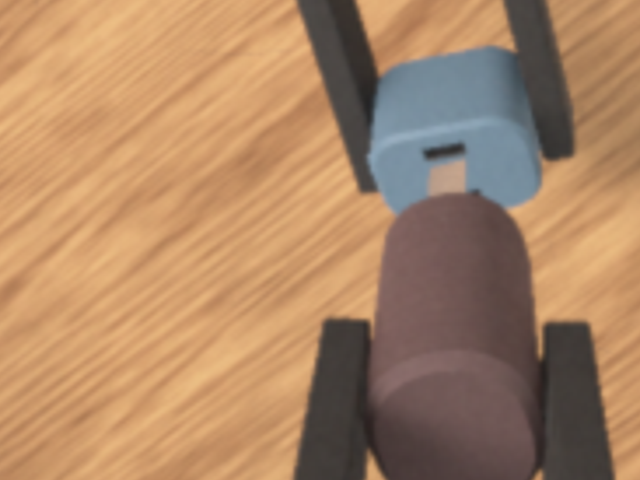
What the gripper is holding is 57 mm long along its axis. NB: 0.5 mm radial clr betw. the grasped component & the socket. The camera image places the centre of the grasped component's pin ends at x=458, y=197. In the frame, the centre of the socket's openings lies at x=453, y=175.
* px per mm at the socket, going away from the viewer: 3.8

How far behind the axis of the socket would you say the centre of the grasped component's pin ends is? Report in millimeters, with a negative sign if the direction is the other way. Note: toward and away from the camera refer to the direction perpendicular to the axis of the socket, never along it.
-11

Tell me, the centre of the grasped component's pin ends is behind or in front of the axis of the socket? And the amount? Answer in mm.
11 mm in front
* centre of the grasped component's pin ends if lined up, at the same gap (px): x=451, y=240
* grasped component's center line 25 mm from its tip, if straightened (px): x=456, y=316

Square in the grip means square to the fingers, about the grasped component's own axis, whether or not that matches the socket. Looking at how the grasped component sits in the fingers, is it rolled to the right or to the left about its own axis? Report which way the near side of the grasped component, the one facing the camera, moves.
left
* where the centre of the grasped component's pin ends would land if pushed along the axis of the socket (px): x=460, y=133
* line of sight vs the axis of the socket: 45.0 degrees

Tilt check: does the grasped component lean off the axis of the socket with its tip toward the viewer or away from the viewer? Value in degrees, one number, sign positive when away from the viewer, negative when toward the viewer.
14.4

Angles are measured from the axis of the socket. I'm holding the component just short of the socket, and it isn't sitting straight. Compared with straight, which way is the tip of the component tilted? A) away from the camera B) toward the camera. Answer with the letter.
A

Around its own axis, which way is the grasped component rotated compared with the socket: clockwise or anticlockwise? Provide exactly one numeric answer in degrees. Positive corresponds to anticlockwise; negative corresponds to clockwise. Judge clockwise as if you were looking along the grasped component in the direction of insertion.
1.5

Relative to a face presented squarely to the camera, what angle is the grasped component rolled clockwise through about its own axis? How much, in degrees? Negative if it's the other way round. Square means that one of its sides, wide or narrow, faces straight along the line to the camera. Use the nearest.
-16.7
